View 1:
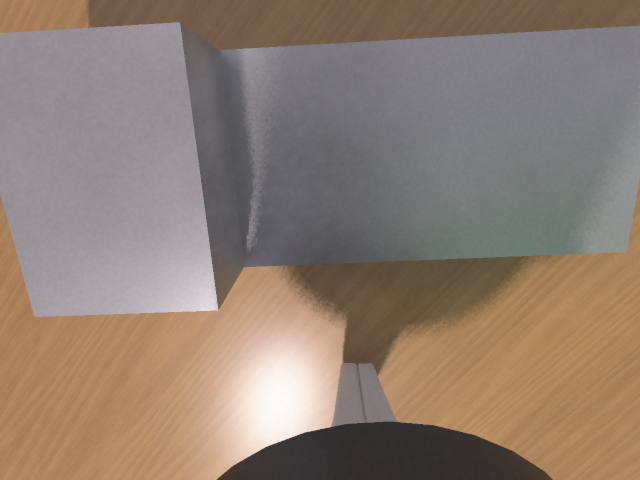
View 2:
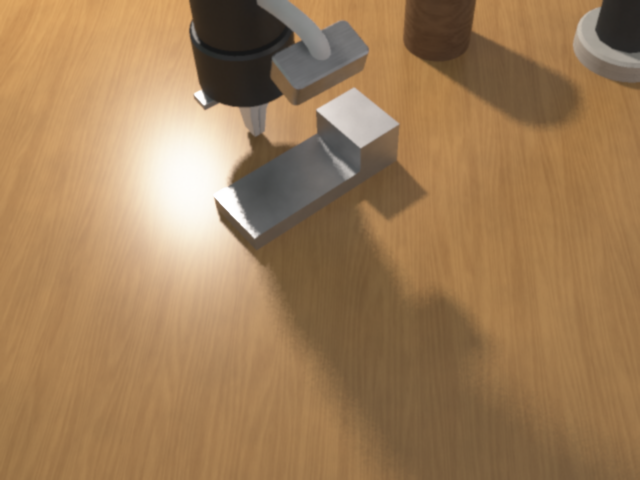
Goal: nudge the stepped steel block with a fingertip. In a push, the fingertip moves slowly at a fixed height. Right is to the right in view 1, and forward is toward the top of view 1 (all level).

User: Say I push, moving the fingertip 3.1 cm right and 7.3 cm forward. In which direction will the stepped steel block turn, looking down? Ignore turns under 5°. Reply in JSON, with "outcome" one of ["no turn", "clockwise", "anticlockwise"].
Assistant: {"outcome": "anticlockwise"}
